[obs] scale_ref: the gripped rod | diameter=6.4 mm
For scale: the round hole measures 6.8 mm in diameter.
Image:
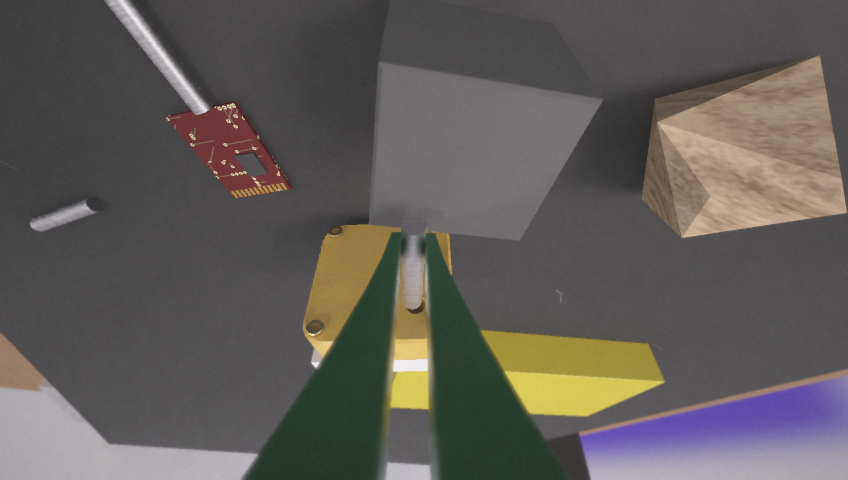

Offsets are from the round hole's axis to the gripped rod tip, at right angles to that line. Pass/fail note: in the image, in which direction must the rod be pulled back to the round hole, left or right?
Right

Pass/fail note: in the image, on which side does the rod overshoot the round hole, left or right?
Left

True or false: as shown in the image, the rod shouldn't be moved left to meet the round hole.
True

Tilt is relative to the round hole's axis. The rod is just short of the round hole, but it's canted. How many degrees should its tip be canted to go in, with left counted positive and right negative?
-6°

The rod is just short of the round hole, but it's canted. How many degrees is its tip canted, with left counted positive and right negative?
+6°

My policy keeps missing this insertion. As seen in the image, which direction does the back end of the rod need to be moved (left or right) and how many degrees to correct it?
Left, 6 degrees

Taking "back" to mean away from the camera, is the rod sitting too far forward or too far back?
too far forward

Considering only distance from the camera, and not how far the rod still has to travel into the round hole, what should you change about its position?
Move it farther from the camera
